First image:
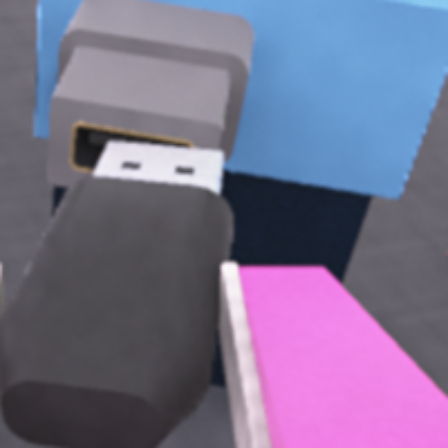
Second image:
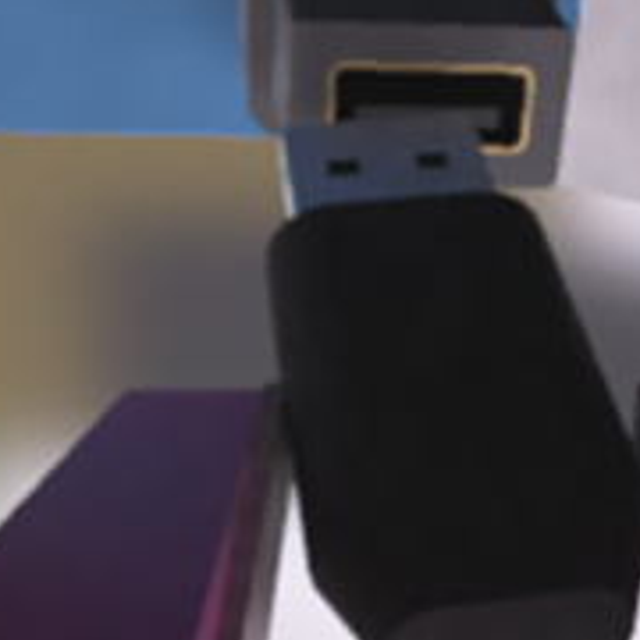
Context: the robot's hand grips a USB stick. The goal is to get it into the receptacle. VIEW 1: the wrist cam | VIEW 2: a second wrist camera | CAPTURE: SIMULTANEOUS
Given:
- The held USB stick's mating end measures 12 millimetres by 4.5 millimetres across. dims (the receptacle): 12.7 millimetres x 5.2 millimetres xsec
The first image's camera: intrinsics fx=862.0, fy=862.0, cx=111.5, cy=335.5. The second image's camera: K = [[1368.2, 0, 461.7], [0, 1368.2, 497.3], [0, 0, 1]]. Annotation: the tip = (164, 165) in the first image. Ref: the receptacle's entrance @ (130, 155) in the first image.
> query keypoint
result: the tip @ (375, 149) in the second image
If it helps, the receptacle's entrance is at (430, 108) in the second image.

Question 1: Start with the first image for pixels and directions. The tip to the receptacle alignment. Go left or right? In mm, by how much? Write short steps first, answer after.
Tip at (164, 165), receptacle at (130, 155)
Gap along the axis ≈ 3.3 mm
Pushed straight in, it lands at (168, 149)
Its miss has a component of 34.7 px right
Scale that way ≈ 9.23 px/mm
Offset = 34.7 / 9.23 = 3.8 mm
=> Left, 3.8 mm

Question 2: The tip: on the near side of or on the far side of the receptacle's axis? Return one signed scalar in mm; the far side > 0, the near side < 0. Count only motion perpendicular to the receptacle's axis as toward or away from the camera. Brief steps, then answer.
The first image: tip at (164, 165), receptacle at (130, 155)
The second image: tip at (375, 149), receptacle at (430, 108)
Let g be the gap along the axis, d the offset away from the first image's camera, and s the offset to the right in the first image
s ≈ 3.8 mm
In the first image it looks -0.1 mm out along the axis: 0.52 g + 0.86 d - 0.03 s = -0.1
In the second image it looks 0.9 mm out along the axis: 0.4 g - 0.77 d - 0.5 s = 0.9
Solving: g = 3.2 mm, d = -1.9 mm
=> -1.9

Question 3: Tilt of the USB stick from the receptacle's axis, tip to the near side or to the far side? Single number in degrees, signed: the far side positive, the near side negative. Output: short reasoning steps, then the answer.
Tip at (164, 165)
30 mm back along its center line: (111, 325)
If it were straight, that would be at (115, 359)
The difference has a component of 30.0 px to the near side
At about 9.34 px/mm, that's 30.0 / 9.34 = 3.2 mm
Its tail end leans asin(3.2 / 30) = 6° that way, so its tip points to the far side
=> 6

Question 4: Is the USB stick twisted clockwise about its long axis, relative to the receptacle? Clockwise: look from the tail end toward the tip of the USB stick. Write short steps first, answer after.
Across its tip, its midline runs from (108, 160) to (221, 171)
Matched to the receptacle, that would run from (108, 155) to (221, 176)
So it's rolled about 5° counterclockwise
=> No

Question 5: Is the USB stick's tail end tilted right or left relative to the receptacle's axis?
Left

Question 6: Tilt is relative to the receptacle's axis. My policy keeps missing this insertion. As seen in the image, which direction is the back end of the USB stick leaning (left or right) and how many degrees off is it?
Left, 2 degrees

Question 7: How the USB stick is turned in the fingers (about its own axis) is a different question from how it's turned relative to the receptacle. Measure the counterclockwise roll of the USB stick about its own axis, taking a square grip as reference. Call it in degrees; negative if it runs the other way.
-1

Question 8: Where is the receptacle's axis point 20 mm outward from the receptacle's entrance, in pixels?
(96, 264)

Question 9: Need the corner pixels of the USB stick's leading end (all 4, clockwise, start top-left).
(108, 140), (223, 150), (219, 190), (107, 180)

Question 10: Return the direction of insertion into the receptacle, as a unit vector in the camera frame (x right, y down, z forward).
[0.18, -0.66, 0.73]

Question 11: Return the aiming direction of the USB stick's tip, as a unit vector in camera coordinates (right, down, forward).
[0.18, -0.57, 0.80]

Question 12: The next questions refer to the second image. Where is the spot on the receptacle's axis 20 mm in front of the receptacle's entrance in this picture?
(489, 249)

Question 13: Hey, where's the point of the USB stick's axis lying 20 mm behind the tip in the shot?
(427, 339)

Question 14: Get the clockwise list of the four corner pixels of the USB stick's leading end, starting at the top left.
(277, 124), (469, 110), (467, 173), (283, 188)

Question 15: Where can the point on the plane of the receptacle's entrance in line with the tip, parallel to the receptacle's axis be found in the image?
(369, 129)
